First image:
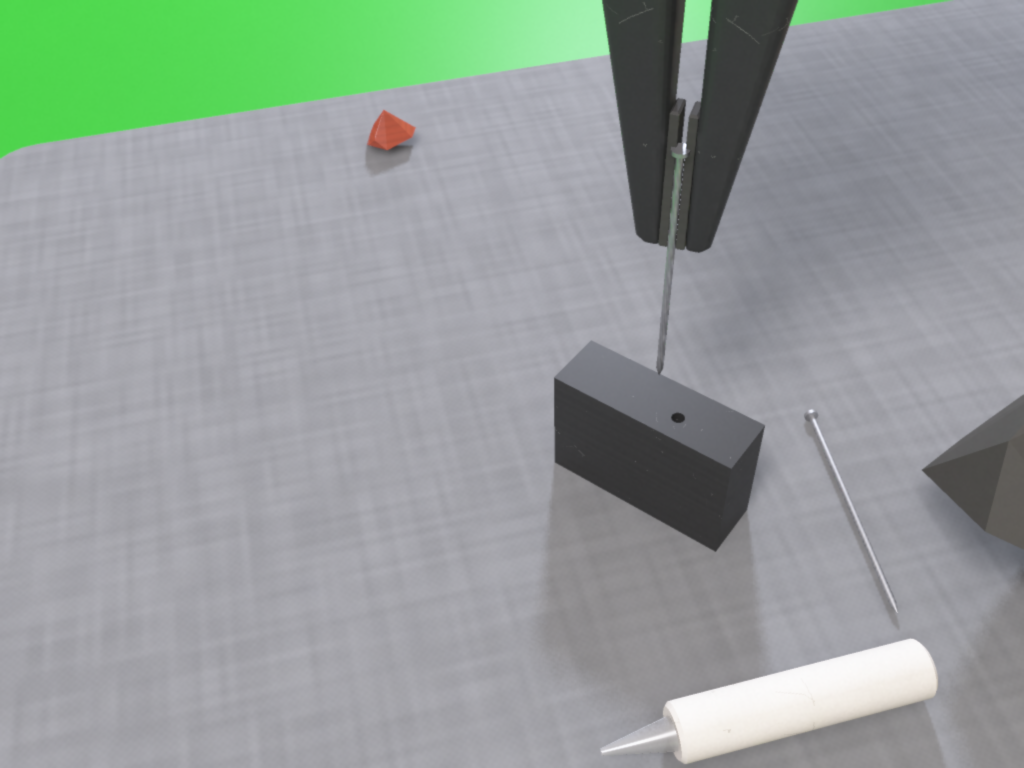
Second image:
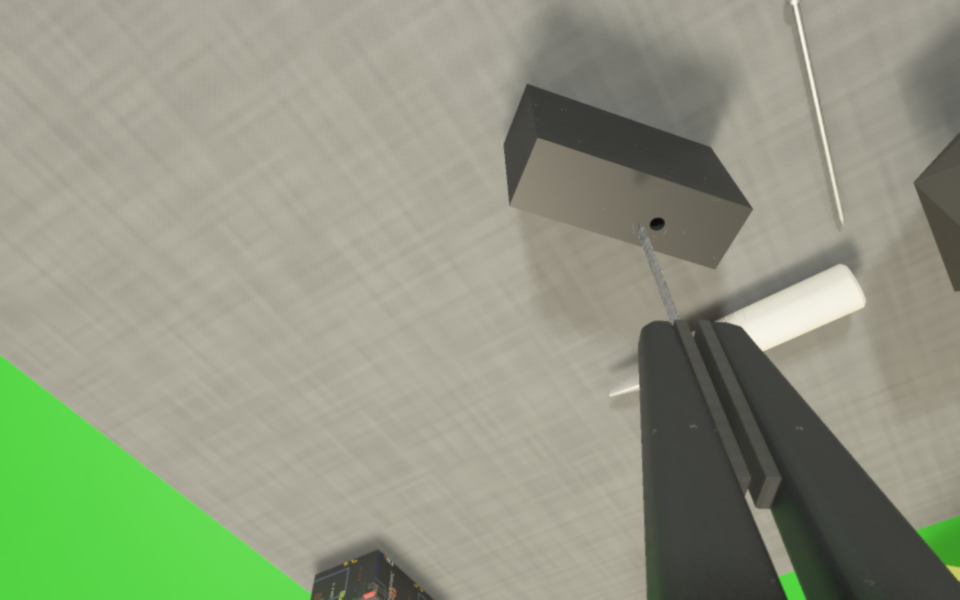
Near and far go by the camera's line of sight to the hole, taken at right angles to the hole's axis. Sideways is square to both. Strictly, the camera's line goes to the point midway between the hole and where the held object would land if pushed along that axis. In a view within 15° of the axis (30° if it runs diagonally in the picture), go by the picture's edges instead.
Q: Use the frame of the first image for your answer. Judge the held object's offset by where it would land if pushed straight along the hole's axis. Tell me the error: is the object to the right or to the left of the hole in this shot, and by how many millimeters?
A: To the left, 6.0 millimeters
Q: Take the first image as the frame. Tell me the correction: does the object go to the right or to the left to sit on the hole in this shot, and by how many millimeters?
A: To the right, 6.0 millimeters
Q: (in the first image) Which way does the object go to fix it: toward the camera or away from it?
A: Toward the camera, 5.9 mm.
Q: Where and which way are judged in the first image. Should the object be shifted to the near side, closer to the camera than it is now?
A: Yes
